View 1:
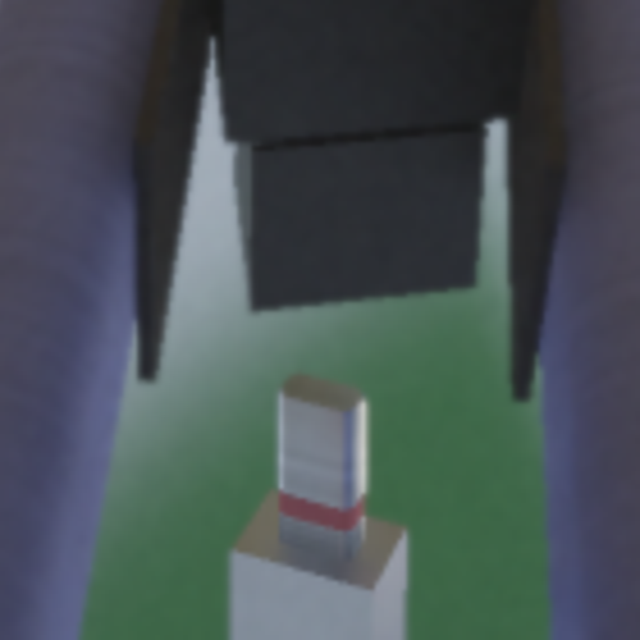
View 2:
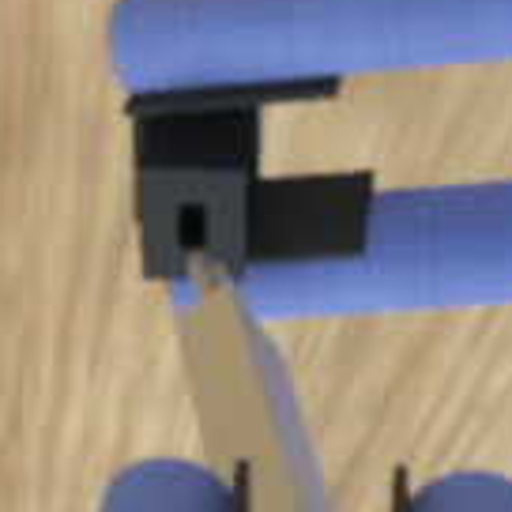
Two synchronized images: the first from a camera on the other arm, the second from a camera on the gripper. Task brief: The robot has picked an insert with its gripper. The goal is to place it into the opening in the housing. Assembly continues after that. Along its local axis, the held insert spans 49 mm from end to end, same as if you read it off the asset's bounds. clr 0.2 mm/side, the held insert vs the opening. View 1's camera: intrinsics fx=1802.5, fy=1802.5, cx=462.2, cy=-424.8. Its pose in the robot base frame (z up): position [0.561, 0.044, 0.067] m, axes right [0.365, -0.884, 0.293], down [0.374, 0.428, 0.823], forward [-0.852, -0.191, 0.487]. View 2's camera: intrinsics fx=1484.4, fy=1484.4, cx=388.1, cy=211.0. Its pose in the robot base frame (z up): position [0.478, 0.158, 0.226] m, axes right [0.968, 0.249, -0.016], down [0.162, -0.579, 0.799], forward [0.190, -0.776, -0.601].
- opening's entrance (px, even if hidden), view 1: (351, 235)
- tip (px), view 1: (321, 392)
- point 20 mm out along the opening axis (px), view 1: (341, 496)
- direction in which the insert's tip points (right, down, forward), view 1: [0.02, -0.98, -0.21]
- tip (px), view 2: (209, 269)
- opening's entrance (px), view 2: (192, 227)
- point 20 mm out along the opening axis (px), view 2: (183, 359)
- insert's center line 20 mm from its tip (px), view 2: (250, 414)
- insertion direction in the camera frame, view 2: [-0.08, -0.53, 0.85]
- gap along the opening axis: 0.0095 m
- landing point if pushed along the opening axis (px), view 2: (211, 211)
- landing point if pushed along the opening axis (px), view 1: (325, 261)
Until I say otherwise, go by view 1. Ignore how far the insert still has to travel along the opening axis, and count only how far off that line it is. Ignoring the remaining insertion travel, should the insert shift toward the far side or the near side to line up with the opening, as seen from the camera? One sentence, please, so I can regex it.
It should shift toward the far side.
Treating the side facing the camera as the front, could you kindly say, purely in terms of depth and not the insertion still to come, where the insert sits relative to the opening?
In front of it
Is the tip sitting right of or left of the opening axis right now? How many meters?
0.0014 m left
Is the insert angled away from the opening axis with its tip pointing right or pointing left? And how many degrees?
1 deg left
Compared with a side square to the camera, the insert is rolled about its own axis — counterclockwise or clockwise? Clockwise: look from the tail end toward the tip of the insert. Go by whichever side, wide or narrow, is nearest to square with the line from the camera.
counterclockwise
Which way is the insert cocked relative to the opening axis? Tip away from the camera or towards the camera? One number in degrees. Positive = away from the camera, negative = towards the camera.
10
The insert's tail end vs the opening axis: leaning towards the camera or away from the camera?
towards
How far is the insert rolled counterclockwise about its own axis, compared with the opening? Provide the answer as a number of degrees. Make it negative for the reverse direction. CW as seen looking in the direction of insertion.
31
